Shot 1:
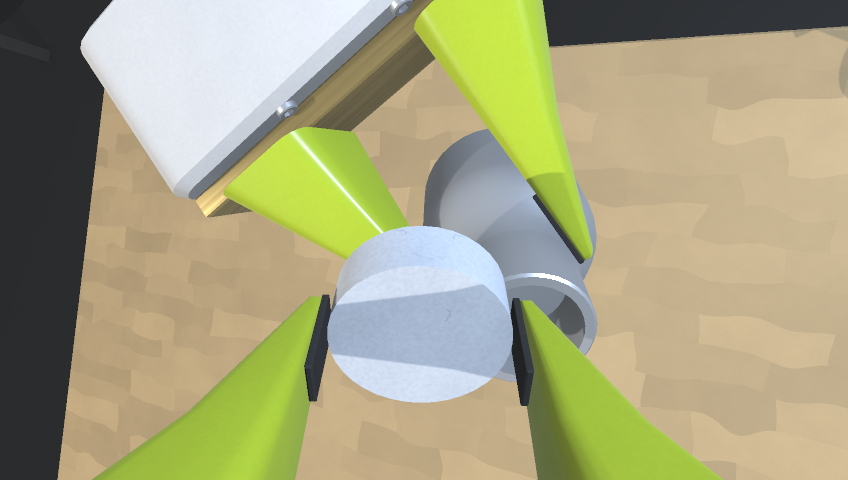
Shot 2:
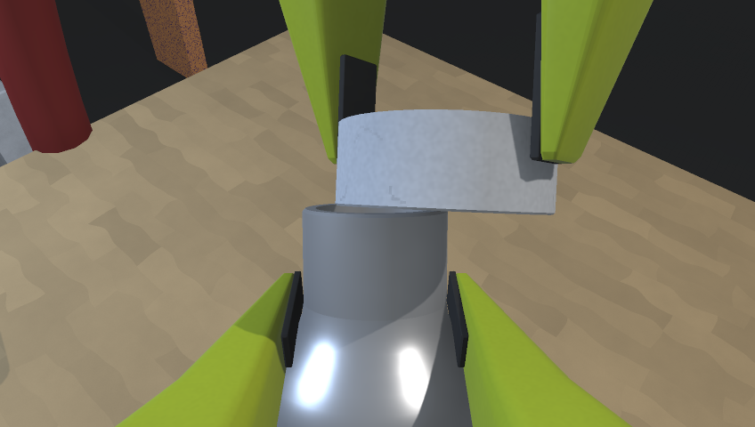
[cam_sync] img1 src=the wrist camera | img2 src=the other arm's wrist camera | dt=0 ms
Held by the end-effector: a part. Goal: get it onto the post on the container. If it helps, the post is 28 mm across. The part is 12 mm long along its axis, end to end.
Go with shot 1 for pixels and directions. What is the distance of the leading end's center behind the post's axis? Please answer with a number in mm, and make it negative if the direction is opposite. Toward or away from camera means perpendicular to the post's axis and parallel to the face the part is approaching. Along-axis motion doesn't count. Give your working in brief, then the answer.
Shot 1: leading end at (421, 296), post at (527, 332)
Shot 2: leading end at (442, 209), post at (375, 207)
Let g be the gap along the axis, d the offset away from shot 1's camera, and s the offset to the right in shot 1
s ≈ -20.3 mm
In shot 1 it looks -10.6 mm out along the axis: 0.63 g + 0.77 d + 0.1 s = -10.6
In shot 2 it looks -0.4 mm out along the axis: 1.0 g + 0.07 d + 0.05 s = -0.4
Solving: g = 1.5 mm, d = -12.3 mm
Answer: -12.3
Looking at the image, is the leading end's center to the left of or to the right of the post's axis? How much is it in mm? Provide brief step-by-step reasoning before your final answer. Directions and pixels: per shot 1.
Leading end at (421, 296), post at (527, 332)
Gap along the axis ≈ 1.5 mm
Pushed straight on, it lands at (421, 291)
Its miss has a component of 102.3 px to the left
Scale that way ≈ 5.05 px/mm
Offset = 102.3 / 5.05 = 20.3 mm
Answer: Left, 20.3 mm
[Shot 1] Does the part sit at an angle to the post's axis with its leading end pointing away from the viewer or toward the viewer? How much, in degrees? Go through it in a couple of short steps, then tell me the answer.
If it were straight, the part would be seen about 35° from end-on
It's seen about 40° from end-on
Its tail end leans 40 - 35 = 5° away from the viewer, so its leading end points toward the viewer
Answer: Toward, 5°
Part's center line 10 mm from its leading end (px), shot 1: (420, 331)
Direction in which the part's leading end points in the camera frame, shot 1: [0.01, -0.56, 0.83]
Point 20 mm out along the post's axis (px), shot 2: (375, 102)
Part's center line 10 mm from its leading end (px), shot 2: (445, 143)
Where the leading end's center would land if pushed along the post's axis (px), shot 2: (441, 219)
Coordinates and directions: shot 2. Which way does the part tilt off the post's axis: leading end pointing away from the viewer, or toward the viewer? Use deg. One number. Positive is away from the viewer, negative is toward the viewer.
-4
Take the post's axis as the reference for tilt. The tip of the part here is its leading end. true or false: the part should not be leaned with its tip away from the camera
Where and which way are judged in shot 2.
false
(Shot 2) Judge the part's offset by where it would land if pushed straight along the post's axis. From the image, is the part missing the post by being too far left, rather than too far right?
No
